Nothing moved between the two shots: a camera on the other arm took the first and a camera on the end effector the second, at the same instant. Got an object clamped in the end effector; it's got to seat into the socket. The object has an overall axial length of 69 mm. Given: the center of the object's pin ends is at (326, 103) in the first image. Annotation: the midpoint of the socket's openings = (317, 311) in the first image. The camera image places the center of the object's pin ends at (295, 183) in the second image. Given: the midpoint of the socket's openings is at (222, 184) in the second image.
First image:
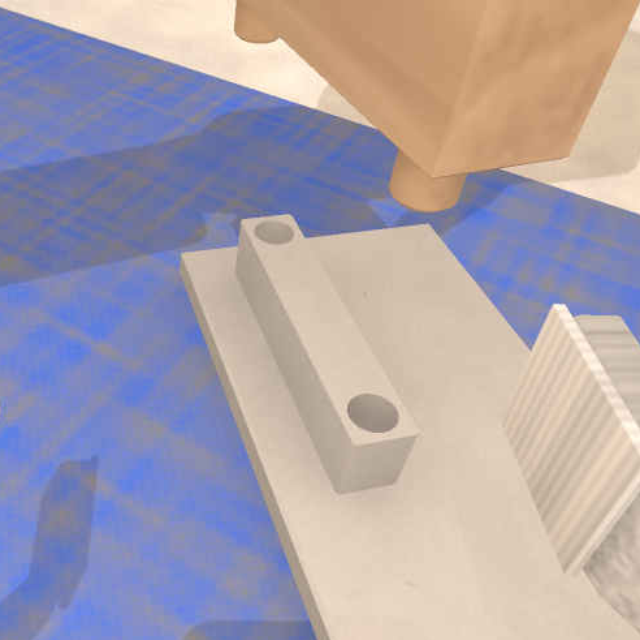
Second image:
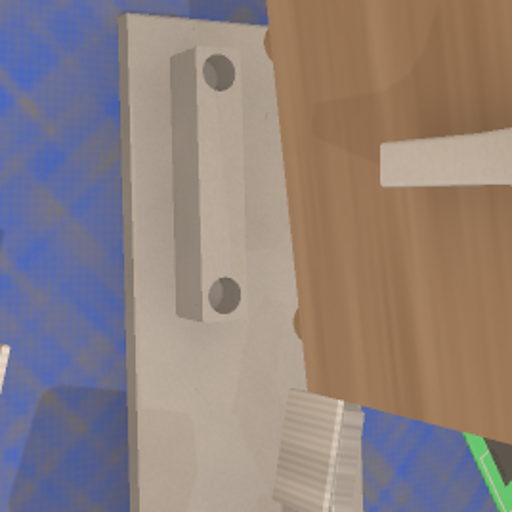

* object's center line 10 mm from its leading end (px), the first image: (341, 21)
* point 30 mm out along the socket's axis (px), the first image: (355, 151)
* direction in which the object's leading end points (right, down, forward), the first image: [-0.03, 0.69, 0.73]
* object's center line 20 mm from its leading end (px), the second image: (368, 175)
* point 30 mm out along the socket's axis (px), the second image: (301, 178)
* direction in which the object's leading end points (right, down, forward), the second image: [-0.50, 0.04, 0.86]
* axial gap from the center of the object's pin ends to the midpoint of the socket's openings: 38 mm
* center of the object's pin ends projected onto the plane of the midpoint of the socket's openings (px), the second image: (194, 190)
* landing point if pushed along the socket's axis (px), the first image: (283, 321)
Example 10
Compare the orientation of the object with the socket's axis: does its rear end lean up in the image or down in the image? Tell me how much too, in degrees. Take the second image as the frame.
up, 1.3°
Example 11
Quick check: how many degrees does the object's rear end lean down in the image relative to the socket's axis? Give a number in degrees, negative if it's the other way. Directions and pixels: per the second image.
-1.3
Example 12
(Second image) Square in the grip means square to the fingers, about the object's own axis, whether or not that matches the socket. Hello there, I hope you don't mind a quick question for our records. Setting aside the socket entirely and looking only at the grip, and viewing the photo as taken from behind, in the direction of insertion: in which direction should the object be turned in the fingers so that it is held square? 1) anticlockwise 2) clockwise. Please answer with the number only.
2
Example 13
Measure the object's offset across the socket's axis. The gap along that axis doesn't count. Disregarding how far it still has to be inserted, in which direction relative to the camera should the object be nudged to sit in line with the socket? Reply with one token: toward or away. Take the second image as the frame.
away
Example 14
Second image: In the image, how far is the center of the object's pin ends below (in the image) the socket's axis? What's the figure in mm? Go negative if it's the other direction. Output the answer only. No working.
1
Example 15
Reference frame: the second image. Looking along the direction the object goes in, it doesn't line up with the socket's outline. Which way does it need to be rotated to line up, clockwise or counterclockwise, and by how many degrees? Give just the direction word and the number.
clockwise 4.5
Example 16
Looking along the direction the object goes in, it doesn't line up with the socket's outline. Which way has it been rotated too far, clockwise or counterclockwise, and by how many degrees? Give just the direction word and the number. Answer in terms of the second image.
counterclockwise 4.5
